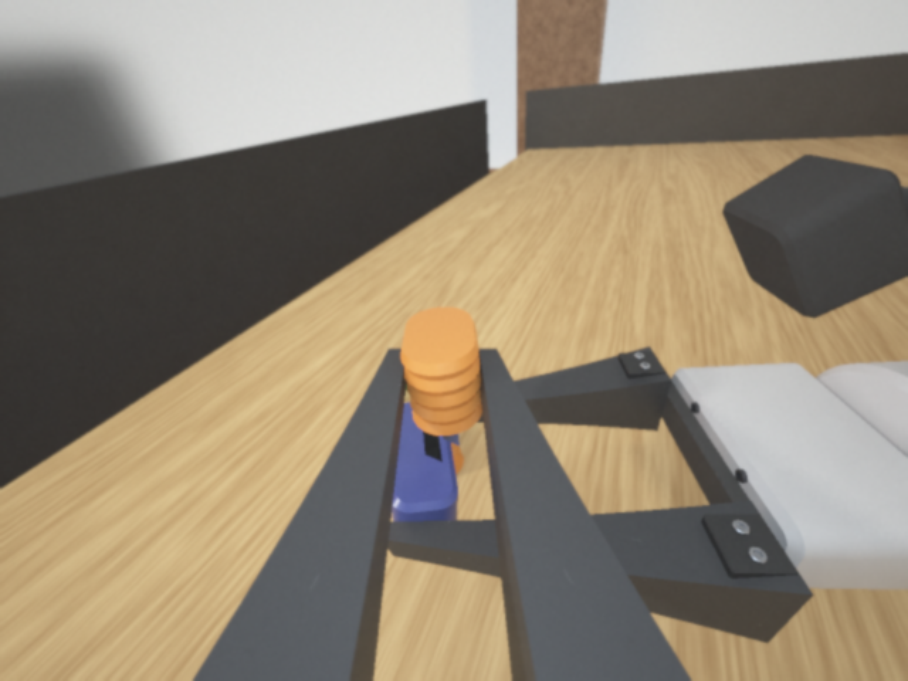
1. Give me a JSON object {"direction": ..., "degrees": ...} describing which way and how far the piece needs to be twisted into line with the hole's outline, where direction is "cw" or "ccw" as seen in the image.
{"direction": "ccw", "degrees": 6}

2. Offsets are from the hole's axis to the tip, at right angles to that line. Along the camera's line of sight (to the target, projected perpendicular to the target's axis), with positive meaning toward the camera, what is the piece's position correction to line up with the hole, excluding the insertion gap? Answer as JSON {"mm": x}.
{"mm": 1.2}

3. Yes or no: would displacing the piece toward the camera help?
Yes

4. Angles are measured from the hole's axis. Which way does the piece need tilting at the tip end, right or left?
Left

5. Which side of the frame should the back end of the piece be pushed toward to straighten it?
Right

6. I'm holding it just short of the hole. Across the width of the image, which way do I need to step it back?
To the left.

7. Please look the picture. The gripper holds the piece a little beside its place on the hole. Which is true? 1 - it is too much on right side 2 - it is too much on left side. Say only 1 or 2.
1

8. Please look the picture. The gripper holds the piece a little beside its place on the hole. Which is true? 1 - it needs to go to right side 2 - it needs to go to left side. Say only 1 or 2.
2
